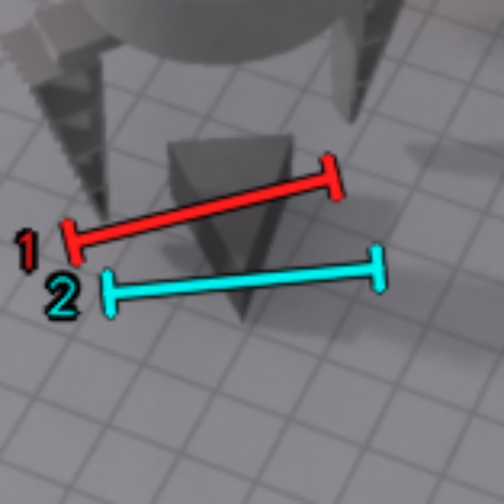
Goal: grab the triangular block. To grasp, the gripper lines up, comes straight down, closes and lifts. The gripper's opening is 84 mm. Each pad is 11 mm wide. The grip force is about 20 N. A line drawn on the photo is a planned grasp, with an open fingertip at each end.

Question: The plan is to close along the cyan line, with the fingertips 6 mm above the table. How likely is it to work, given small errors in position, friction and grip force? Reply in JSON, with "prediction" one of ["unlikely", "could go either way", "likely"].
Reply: {"prediction": "likely"}
